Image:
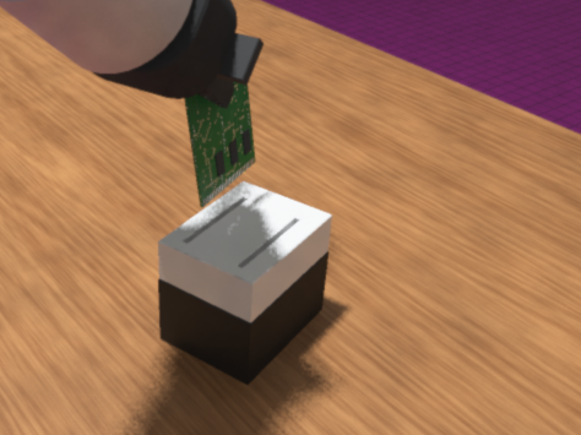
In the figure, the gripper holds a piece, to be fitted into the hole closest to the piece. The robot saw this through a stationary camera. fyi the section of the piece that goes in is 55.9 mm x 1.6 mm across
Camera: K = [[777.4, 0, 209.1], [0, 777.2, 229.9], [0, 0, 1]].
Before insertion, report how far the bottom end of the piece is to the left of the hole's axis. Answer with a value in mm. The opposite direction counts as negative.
-6.7
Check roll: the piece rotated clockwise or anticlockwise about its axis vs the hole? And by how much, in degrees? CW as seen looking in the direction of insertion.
Anticlockwise, 4 degrees
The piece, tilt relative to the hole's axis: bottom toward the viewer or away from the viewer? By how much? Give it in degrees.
Toward, 3 degrees
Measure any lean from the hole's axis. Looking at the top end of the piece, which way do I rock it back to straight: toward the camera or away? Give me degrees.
Toward the camera, 3°
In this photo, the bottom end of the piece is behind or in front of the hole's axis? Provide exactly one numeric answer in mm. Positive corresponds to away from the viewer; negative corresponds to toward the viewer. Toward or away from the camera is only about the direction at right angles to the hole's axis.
1.0
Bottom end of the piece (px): (229, 183)
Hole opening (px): (216, 218)
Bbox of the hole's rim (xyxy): [182, 196, 247, 243]
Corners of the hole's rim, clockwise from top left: (182, 240), (243, 196), (247, 198), (187, 243)
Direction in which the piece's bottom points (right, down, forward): [0.12, 0.85, 0.51]
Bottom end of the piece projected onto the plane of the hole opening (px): (228, 218)
